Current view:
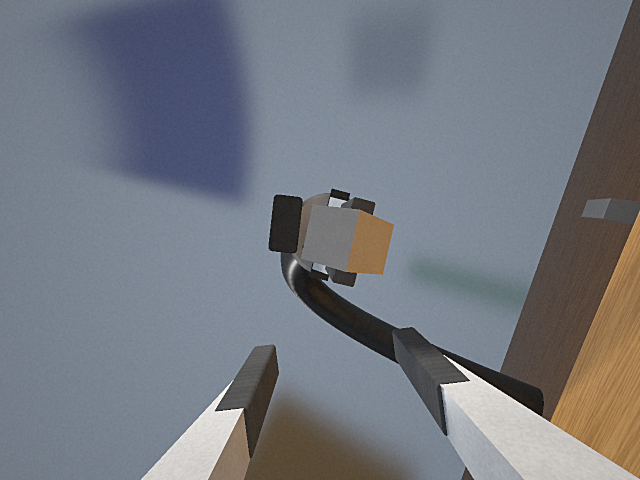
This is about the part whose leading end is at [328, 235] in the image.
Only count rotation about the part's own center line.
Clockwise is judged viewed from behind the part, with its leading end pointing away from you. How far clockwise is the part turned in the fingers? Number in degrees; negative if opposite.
3

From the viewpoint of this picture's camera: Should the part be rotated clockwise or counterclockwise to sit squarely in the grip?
clockwise

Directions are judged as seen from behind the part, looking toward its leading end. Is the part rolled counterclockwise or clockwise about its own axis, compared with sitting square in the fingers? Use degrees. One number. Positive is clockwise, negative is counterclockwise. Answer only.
3
